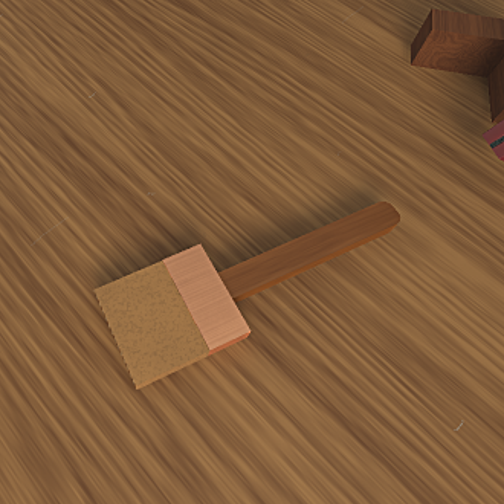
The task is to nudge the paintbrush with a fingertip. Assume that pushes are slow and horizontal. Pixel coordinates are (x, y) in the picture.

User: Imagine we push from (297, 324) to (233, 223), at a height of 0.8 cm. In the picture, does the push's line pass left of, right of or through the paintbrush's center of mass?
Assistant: Right of it

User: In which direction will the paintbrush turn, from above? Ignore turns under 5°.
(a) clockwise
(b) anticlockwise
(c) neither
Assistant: b
